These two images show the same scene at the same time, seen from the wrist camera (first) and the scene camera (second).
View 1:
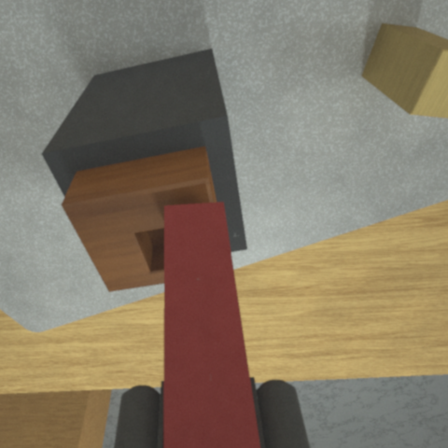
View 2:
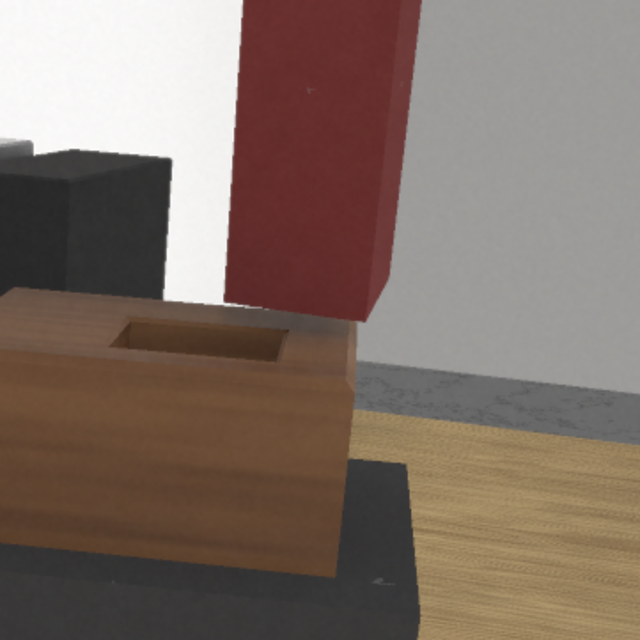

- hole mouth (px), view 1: [168, 250]
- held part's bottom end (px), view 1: [195, 223]
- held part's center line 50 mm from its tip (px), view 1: [204, 357]
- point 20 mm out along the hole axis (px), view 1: [166, 286]
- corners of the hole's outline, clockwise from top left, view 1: [133, 234], [189, 224], [201, 264], [150, 272]
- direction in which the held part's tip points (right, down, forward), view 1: [-0.06, -0.76, 0.64]
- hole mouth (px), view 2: [199, 337]
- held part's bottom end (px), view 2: [308, 290]
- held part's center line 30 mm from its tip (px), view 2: [327, 82]
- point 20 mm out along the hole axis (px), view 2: [209, 192]
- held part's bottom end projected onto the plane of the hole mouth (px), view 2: [305, 327]
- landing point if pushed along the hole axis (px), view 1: [194, 214]
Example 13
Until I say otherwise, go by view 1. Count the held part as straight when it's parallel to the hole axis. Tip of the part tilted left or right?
Left
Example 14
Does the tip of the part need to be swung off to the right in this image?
Yes.
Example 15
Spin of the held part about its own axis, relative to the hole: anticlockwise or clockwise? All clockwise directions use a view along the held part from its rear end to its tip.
clockwise
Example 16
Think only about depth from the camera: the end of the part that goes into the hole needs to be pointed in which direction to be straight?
Away from the camera
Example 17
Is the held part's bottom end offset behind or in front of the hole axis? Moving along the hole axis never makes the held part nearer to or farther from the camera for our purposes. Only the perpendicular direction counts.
in front
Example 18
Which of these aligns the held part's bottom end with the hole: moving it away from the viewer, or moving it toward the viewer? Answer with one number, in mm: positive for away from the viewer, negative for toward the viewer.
18.6
